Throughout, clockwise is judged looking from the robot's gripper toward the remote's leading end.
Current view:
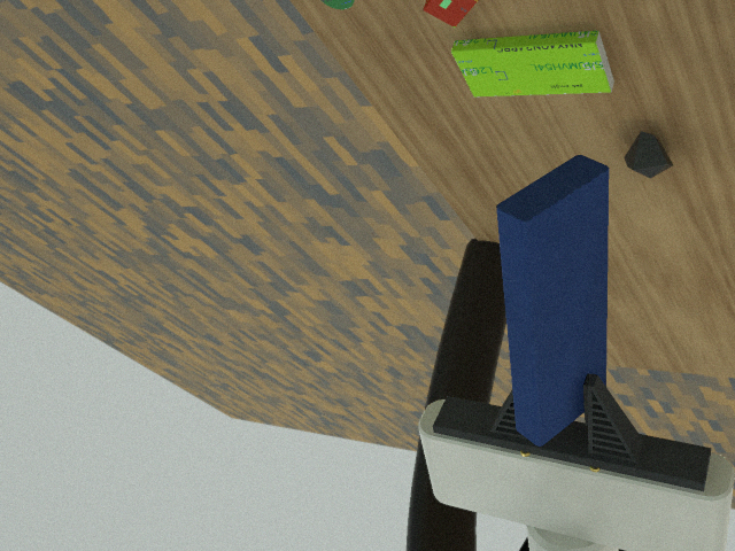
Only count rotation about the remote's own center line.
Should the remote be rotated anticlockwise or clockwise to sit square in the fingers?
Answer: clockwise
